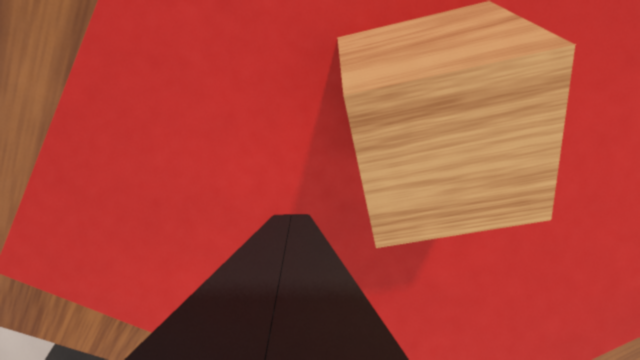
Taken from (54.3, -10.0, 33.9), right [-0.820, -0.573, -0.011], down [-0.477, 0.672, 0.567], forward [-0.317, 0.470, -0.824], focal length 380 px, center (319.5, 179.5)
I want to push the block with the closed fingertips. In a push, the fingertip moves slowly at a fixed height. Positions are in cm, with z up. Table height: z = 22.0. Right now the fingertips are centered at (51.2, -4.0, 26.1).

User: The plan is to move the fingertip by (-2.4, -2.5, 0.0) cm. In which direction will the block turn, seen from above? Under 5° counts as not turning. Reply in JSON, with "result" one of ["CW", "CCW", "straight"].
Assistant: {"result": "CCW"}
